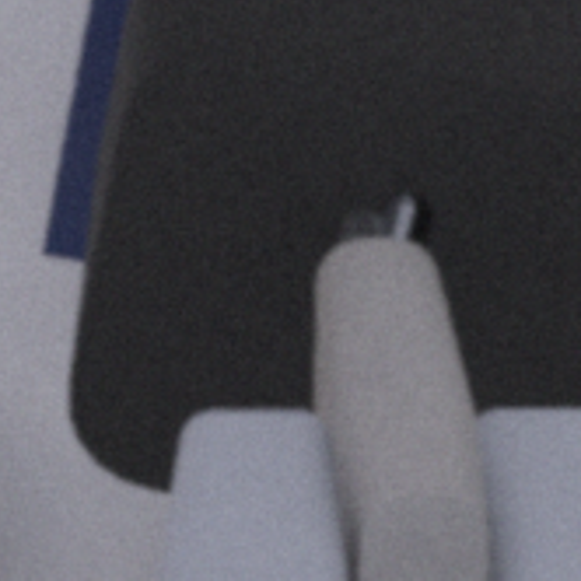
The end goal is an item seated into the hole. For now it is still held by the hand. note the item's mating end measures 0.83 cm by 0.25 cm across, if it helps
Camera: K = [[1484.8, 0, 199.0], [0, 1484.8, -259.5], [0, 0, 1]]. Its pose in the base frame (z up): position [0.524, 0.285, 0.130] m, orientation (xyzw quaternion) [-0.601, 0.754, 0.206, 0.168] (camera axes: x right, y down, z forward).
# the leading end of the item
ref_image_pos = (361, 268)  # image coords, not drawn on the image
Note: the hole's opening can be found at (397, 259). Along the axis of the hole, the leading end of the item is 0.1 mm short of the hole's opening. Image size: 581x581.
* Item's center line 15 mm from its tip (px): (392, 438)
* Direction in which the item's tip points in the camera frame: [0.00, -0.24, 0.97]
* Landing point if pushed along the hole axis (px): (361, 267)
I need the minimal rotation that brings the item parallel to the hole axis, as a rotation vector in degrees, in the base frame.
[0, 0, 0]
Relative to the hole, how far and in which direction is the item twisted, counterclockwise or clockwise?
It's twisted 12° counterclockwise.
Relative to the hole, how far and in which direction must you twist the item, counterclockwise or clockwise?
Twist it 12° clockwise.
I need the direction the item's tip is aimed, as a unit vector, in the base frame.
[0.24, 0.45, -0.86]
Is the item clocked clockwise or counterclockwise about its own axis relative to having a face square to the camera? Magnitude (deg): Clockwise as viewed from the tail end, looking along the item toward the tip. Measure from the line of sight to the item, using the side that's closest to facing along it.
10° clockwise
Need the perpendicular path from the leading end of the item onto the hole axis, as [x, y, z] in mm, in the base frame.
[0.0, -2.0, -1.0]
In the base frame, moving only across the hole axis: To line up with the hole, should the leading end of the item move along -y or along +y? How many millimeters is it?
2.0 mm -y
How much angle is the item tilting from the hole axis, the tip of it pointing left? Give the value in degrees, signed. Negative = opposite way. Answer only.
0
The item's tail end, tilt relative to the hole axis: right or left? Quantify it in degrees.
0°
